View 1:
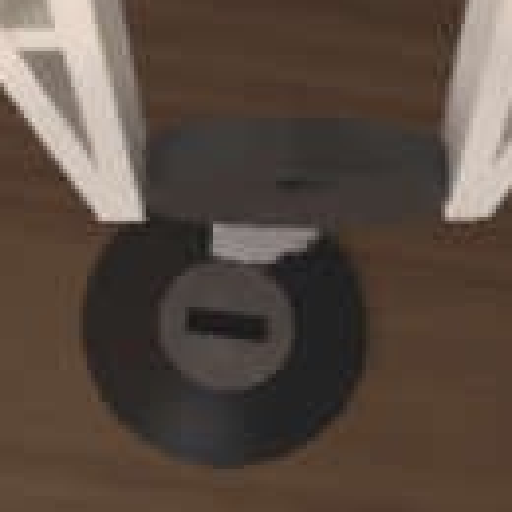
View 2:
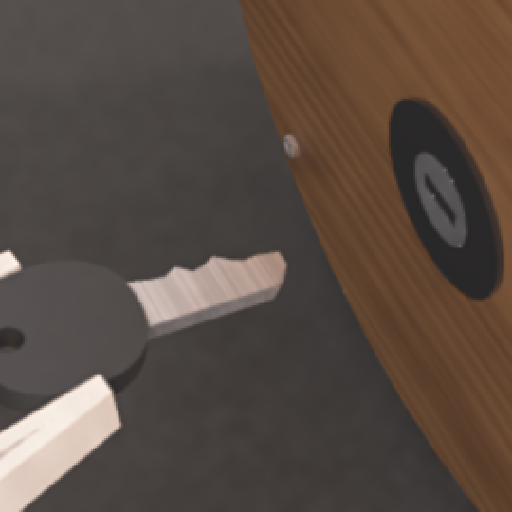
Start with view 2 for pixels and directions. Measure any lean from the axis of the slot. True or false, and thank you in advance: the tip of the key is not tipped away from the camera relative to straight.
False

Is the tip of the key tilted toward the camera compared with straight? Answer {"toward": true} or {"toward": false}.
{"toward": false}

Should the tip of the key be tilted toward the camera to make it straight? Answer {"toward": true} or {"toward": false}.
{"toward": true}

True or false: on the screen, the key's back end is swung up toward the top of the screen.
True

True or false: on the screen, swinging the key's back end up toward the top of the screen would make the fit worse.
True

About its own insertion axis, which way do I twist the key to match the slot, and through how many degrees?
Clockwise, through 6 degrees.
